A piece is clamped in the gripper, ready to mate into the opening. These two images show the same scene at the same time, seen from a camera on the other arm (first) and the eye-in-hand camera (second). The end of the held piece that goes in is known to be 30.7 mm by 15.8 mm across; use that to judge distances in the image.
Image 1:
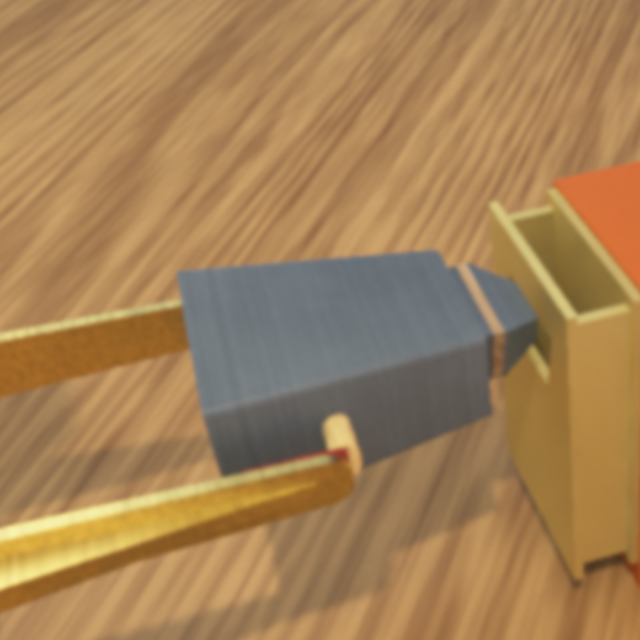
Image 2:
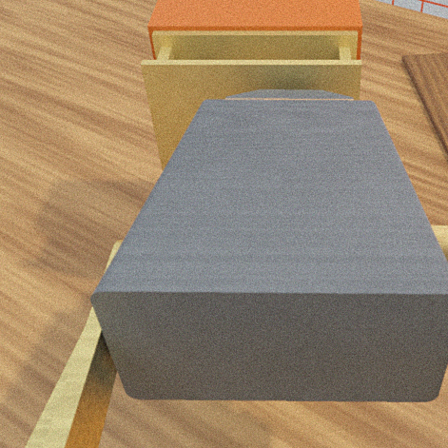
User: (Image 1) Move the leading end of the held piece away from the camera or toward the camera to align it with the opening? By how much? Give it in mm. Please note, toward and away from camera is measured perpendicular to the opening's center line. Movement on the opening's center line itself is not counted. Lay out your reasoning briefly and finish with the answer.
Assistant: Image 1: tip at (528, 314), opening at (530, 332)
Image 2: tip at (290, 103), opening at (260, 133)
Let g be the gap along the axis, d the offset away from image 1's camera, and s the offset downward in image 1
s ≈ -4.5 mm
In image 1 it looks -0.5 mm out along the axis: 0.97 g + 0.25 d = -0.5
In image 2 it looks 7.2 mm across the axis (right is positive): -0.73 d + 0.68 s = 7.2
Solving: g = 3.1 mm, d = -14.1 mm
=> 14.1 mm away
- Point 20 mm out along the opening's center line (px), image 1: (454, 352)
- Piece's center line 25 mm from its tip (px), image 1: (426, 338)
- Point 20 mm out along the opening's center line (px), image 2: (256, 179)
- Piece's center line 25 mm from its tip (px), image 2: (288, 162)
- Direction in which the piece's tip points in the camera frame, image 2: [0.01, -0.69, 0.73]
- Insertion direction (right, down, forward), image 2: [0.00, -0.69, 0.72]
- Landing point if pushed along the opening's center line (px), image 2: (291, 96)
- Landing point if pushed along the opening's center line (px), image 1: (540, 311)

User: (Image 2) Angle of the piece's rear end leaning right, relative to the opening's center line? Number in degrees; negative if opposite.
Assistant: -1

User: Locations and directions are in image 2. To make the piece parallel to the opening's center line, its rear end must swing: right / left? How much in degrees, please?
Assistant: 1° right

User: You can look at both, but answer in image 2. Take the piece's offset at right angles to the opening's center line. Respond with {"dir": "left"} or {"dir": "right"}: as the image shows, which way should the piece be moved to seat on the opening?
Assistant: {"dir": "left"}

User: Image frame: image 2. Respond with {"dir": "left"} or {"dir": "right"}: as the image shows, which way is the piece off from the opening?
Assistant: {"dir": "right"}
